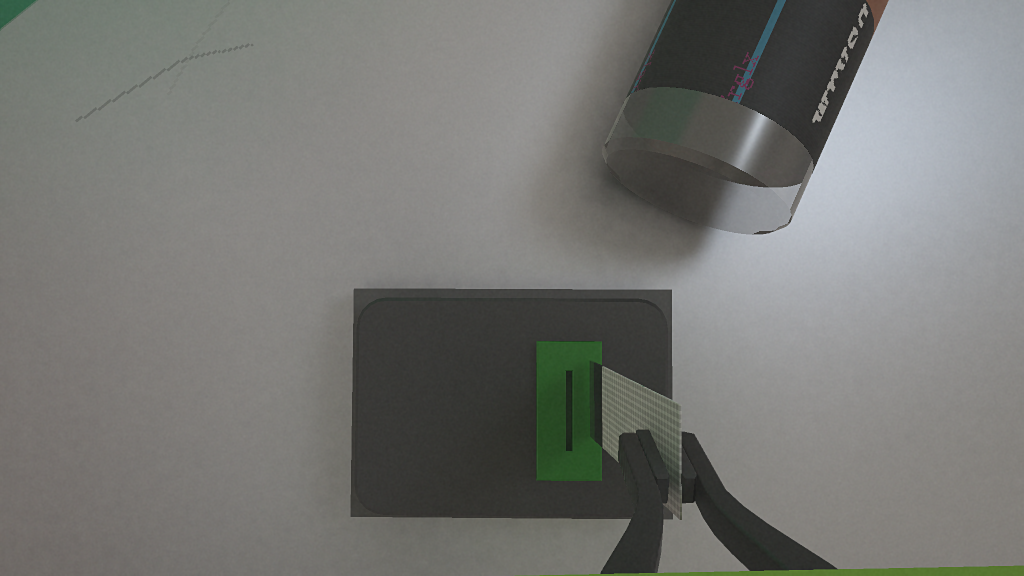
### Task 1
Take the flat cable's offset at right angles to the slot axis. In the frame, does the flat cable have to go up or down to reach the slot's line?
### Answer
It has to go down in the frame.
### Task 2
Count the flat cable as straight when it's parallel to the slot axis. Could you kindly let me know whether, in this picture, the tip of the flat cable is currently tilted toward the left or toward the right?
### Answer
The tip is tilted toward the left.
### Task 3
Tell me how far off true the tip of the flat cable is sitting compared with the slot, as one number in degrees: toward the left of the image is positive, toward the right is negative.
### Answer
9°
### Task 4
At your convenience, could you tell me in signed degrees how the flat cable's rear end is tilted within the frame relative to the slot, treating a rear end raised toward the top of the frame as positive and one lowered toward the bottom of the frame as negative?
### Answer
-3°
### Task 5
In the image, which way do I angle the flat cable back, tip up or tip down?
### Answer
Tip down
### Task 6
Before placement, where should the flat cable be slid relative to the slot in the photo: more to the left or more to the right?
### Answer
It should be slid more to the left.
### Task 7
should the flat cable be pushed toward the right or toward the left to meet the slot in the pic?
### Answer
toward the left
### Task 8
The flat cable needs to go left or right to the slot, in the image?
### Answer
Left
